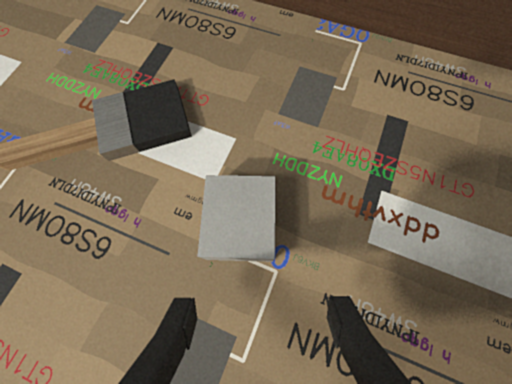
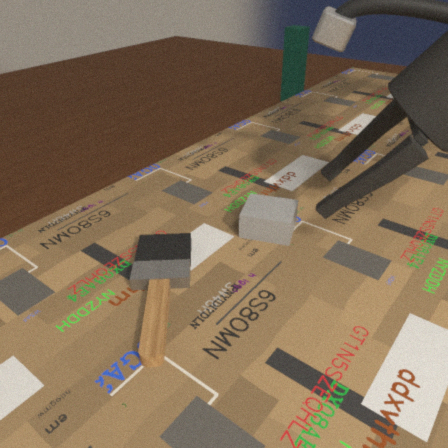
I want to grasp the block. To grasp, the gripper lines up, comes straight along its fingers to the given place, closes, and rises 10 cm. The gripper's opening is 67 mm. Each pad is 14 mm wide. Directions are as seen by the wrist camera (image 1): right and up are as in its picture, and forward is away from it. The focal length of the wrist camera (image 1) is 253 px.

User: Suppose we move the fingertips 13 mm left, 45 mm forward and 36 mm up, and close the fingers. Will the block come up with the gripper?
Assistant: Yes.

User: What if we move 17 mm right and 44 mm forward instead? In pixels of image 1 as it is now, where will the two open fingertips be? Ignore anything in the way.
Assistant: [236, 279] and [334, 278]

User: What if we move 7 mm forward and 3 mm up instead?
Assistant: [199, 297] and [324, 296]
